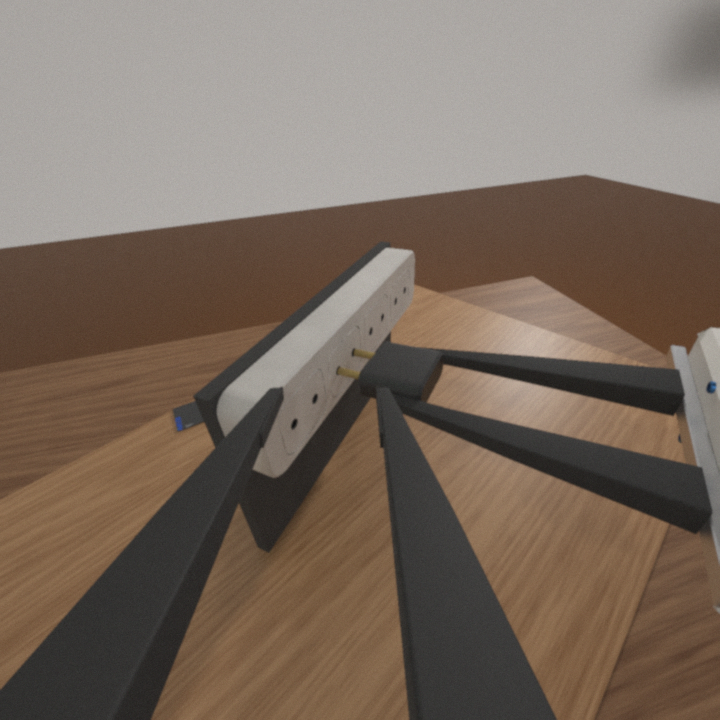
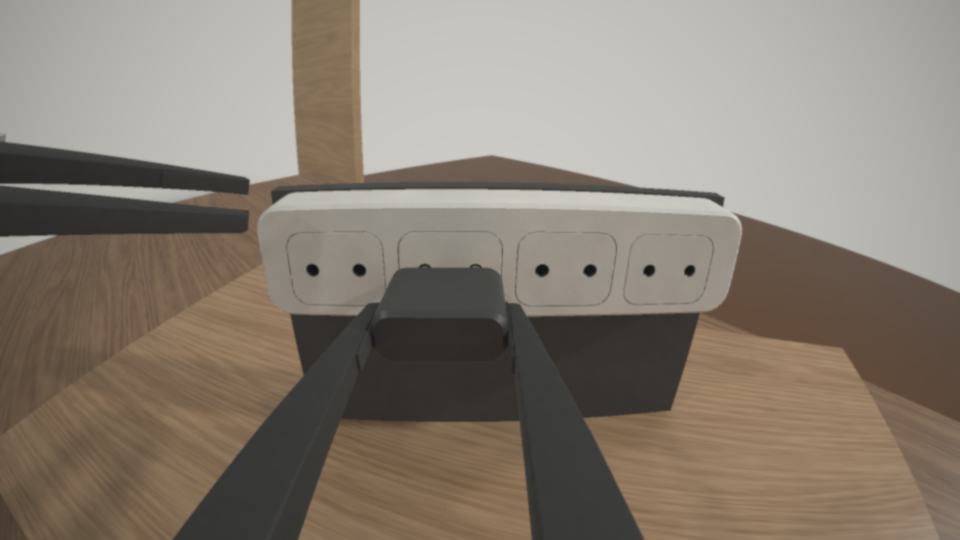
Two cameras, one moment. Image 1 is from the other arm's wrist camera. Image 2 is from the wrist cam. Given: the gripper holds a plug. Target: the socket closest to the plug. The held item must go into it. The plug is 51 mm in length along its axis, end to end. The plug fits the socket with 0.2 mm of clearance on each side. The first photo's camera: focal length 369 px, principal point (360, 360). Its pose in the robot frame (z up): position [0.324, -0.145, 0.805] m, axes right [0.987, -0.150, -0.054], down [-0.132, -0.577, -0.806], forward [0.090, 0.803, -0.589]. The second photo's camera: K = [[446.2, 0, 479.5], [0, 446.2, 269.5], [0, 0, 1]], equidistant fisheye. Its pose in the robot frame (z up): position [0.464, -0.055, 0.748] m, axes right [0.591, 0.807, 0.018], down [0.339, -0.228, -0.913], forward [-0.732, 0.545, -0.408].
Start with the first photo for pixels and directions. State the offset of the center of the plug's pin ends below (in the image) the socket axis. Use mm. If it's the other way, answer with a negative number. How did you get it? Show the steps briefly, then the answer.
Tip at (347, 361), socket at (346, 361)
Gap along the axis ≈ 0.6 mm
Pushed straight in, it lands at (346, 361)
Its miss has a component of 0.1 px up in the image
Scale that way ≈ 1.73 px/mm
Offset = 0.1 / 1.73 = 0.1 mm
Answer: -0.1
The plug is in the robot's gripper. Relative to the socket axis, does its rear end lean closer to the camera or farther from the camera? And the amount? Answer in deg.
Closer, 3°
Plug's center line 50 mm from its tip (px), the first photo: (430, 380)
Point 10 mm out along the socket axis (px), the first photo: (361, 365)
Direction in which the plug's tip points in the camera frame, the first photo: [-0.88, -0.19, 0.43]
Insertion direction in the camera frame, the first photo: [-0.90, -0.21, 0.38]
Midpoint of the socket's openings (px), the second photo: (450, 270)
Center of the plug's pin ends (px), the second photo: (449, 270)
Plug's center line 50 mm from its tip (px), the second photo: (438, 337)
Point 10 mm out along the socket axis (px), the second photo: (449, 282)
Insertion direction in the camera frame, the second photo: [-0.04, -0.41, 0.91]
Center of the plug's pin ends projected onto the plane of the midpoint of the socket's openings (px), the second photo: (449, 270)
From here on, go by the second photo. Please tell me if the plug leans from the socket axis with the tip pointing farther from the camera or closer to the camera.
Farther
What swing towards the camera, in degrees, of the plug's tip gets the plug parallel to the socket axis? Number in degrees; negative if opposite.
3
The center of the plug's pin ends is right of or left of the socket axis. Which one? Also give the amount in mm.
Left, 0.1 mm
